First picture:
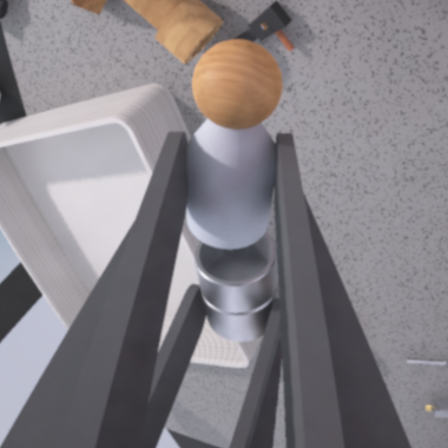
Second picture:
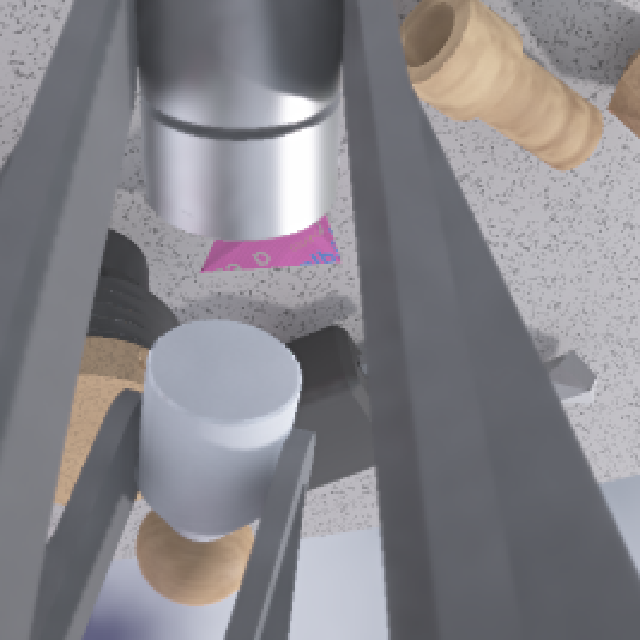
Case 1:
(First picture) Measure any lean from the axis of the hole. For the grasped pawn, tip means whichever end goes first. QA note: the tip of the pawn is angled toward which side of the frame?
Left
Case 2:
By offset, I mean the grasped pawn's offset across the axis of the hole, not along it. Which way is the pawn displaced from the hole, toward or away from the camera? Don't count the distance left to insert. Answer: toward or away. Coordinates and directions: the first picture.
toward
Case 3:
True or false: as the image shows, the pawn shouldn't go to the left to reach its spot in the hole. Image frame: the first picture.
True
